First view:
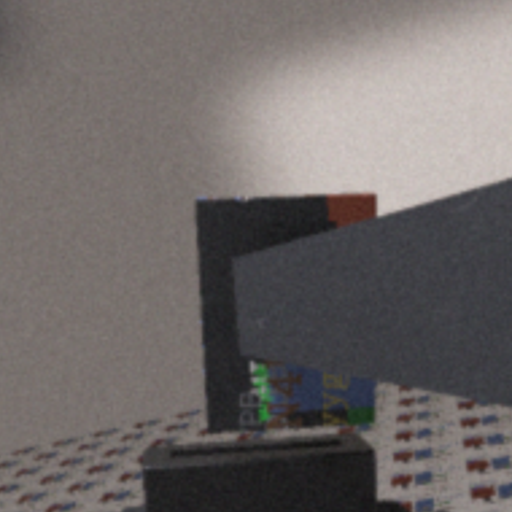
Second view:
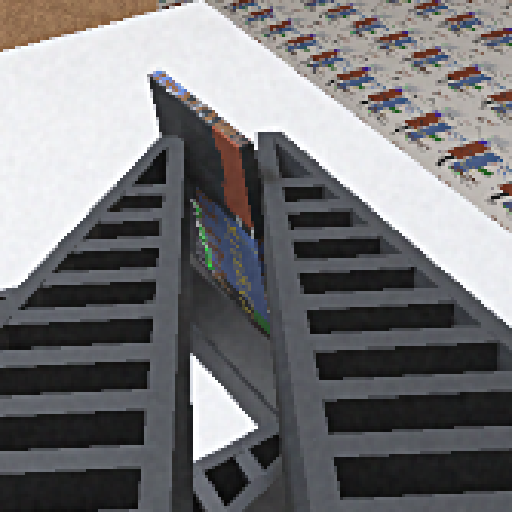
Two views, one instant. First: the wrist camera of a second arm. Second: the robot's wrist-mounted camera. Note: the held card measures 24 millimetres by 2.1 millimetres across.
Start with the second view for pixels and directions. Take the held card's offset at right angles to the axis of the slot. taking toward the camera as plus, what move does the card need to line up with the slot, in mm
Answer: -7.3 mm
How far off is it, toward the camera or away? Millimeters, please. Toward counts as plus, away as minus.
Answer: +7.3 mm
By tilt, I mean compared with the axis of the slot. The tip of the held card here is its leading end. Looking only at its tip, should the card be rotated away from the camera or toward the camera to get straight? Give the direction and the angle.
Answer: Toward the camera, 2.4°
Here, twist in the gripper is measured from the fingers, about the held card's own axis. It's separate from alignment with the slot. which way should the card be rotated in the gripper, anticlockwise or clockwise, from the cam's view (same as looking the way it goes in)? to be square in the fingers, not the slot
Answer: clockwise
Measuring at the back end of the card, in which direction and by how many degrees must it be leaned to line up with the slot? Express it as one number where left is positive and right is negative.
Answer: -3.9°
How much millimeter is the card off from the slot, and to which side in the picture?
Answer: 3.6 mm to the left
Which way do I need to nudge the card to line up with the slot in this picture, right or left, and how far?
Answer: Right, 3.6 mm
